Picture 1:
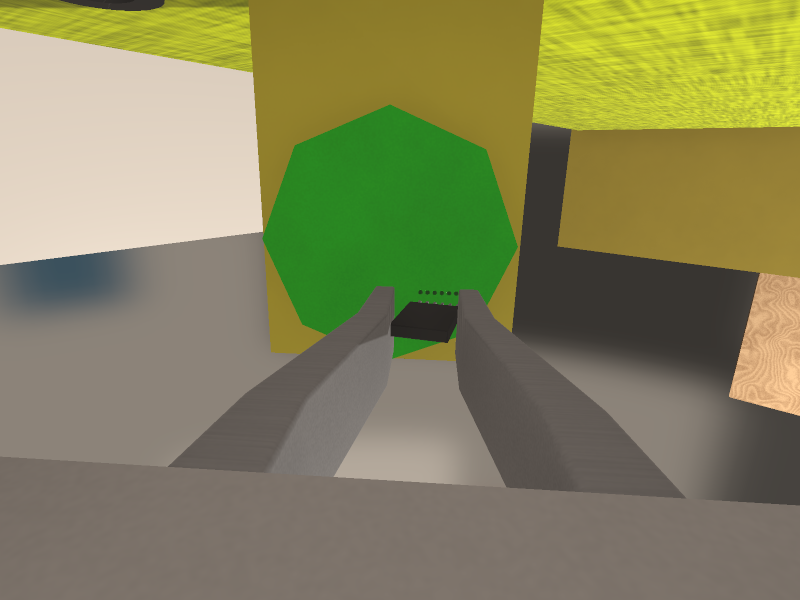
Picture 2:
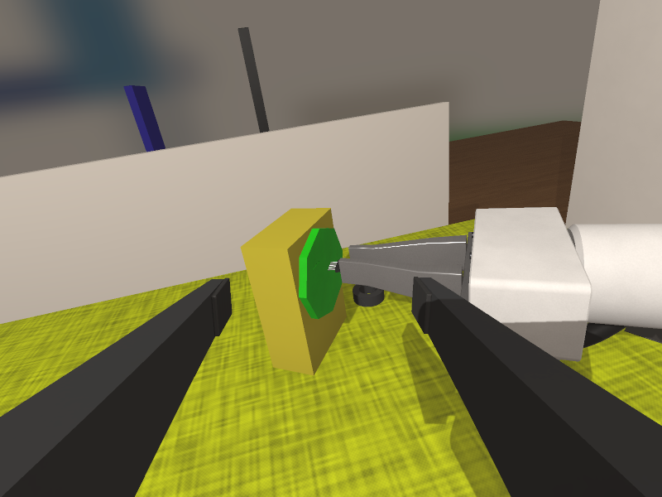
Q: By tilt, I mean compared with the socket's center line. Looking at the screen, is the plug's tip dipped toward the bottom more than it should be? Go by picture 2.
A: Yes

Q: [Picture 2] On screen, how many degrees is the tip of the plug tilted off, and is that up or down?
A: 5°, down

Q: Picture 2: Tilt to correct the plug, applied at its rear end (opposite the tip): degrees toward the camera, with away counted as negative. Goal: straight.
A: 10°
